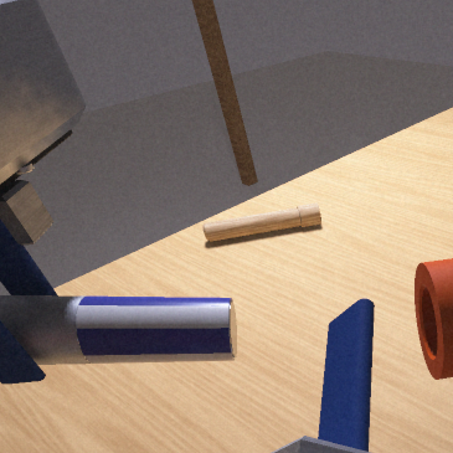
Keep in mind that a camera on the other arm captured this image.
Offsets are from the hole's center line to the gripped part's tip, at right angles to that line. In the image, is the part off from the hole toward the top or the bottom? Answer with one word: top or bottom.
top
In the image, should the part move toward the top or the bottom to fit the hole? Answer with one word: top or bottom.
bottom
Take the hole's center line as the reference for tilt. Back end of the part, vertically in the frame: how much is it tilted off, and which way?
8°, up
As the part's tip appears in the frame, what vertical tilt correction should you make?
Tip tilted up
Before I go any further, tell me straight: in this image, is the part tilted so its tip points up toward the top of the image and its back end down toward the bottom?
No
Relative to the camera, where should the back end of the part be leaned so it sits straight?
Away from the camera
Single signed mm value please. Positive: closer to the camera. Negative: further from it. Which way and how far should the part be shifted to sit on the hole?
10
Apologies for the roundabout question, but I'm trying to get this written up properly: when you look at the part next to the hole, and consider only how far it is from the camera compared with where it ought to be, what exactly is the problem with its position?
It's too far from the camera
